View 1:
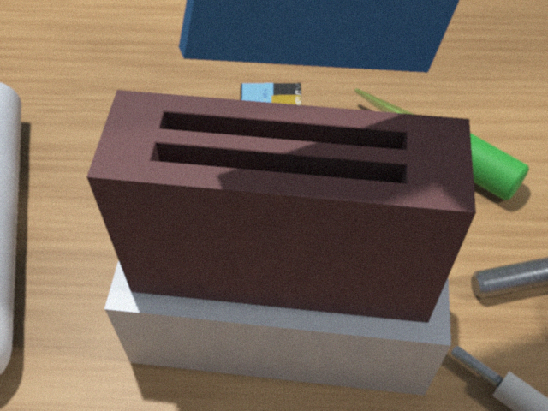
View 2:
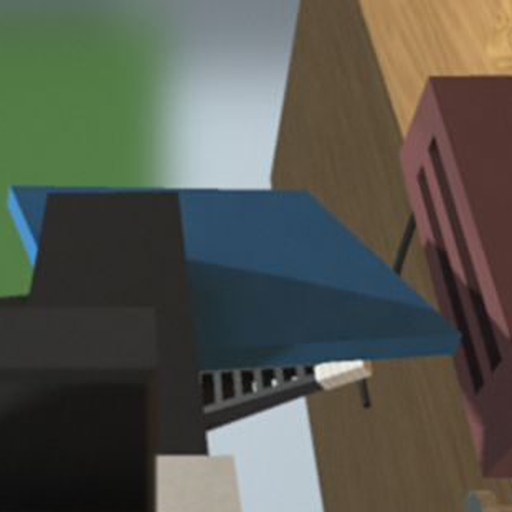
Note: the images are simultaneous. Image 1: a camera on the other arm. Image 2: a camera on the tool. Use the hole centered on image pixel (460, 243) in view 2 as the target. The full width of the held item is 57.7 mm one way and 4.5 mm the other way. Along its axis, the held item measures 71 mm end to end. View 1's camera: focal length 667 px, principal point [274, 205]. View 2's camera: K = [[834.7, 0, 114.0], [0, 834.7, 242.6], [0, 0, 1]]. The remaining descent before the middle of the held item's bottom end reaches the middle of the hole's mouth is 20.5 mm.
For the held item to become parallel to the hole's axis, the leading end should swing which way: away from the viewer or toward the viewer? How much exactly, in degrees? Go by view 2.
toward, 21°
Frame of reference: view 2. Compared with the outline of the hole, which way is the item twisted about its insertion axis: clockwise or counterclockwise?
It's twisted counterclockwise.
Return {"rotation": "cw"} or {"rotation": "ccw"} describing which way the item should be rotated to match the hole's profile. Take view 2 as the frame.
{"rotation": "cw"}
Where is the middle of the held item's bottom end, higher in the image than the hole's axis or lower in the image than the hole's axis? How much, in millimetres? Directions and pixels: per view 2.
lower, 4 mm
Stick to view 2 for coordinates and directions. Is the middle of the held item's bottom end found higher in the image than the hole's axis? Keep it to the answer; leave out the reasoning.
no
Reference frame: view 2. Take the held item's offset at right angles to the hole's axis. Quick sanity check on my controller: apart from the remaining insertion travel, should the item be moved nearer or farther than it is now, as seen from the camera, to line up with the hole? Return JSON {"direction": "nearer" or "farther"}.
{"direction": "farther"}
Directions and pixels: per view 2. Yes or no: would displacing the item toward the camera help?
No
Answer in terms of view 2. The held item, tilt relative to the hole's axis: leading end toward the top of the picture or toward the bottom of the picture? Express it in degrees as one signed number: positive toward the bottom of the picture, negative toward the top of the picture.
0
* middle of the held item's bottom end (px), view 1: [311, 61]
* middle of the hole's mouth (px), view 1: [282, 129]
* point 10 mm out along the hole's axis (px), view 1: [282, 100]
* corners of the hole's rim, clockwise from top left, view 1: [164, 111], [406, 131], [406, 149], [159, 128]
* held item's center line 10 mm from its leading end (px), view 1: [325, 18]
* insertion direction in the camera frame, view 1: [0.00, 0.57, 0.82]
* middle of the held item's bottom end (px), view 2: [370, 261]
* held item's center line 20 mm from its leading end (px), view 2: [287, 263]
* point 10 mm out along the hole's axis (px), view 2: [413, 244]
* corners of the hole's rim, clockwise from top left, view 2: [433, 134], [501, 359], [491, 372], [427, 150]
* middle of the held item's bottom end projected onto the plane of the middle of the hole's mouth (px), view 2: [470, 260]
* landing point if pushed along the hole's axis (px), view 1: [308, 125]
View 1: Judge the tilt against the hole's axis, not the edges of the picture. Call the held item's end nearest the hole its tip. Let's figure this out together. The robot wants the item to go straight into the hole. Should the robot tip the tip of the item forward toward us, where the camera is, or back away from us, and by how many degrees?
Back away from us, 16 degrees.
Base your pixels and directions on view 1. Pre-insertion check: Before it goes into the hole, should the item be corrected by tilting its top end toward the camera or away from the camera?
Its top end should be tilted 16° toward the camera.
